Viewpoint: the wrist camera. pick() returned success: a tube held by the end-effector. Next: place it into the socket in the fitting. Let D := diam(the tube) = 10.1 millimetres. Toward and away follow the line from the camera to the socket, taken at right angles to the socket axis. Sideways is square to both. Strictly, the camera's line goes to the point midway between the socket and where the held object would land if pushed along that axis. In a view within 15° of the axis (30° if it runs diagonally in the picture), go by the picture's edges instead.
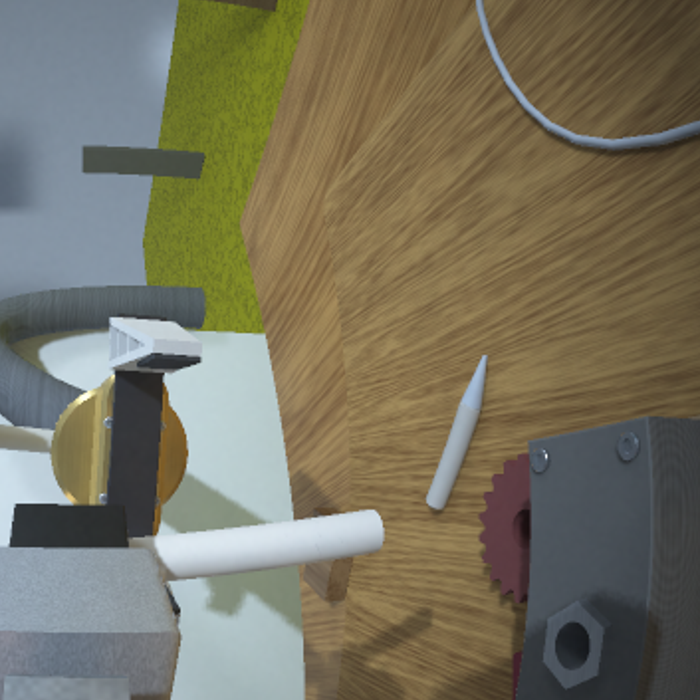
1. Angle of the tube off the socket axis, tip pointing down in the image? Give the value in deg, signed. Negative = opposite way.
-4

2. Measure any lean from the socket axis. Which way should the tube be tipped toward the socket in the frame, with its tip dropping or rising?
dropping

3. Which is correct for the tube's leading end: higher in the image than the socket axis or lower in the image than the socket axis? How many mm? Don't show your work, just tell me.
Higher, 35.4 mm

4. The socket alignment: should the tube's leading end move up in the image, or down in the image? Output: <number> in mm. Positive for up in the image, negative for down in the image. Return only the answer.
-35.4

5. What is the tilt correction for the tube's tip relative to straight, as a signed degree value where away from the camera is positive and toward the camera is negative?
+6°

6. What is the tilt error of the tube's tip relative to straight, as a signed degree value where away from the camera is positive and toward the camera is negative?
-6°

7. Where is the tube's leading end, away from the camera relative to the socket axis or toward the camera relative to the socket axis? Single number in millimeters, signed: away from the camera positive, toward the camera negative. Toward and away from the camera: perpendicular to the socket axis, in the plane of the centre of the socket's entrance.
21.7

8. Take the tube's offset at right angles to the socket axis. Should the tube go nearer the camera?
Yes
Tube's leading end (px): (373, 530)
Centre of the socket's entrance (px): (572, 646)
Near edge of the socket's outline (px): (590, 644)
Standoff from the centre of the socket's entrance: 43.8 mm
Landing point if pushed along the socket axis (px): (498, 519)
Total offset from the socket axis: 41.5 mm
